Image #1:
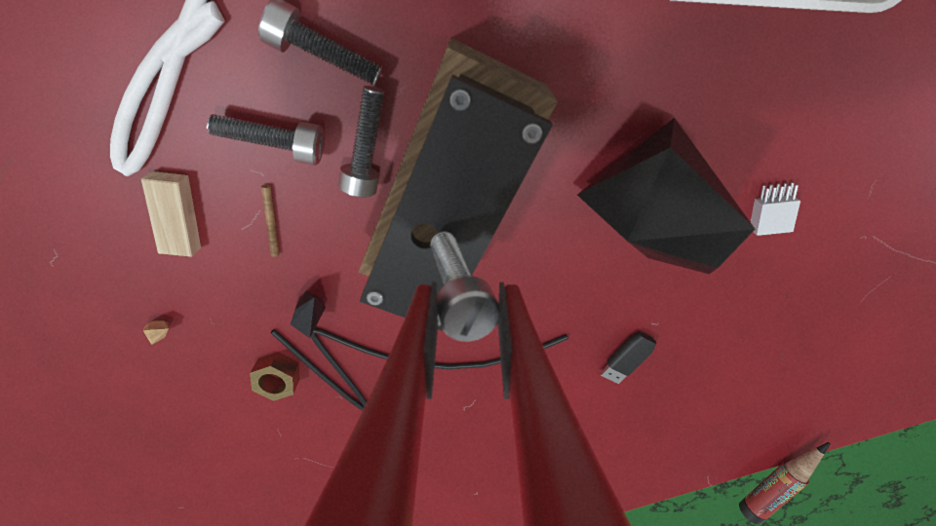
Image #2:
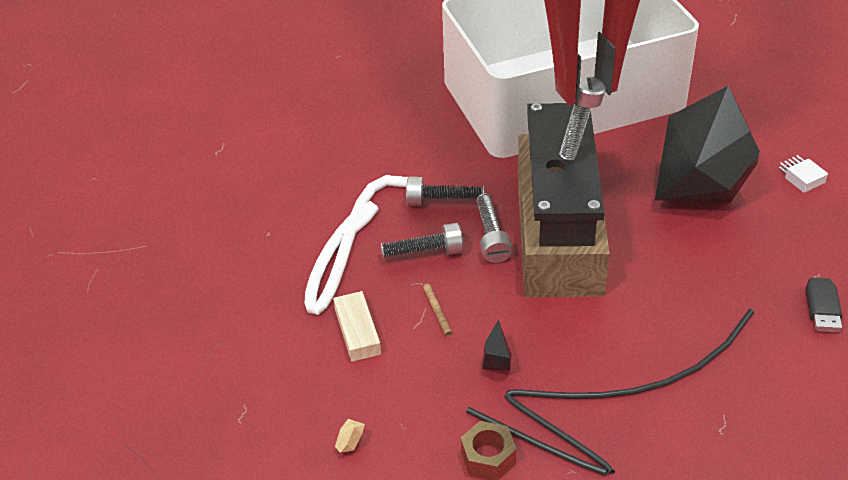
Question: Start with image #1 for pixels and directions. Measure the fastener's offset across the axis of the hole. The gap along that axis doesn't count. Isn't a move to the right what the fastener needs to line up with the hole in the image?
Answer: No

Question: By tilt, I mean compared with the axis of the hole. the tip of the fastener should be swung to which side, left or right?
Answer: right

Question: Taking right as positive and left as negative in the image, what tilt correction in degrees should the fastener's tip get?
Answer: 13°
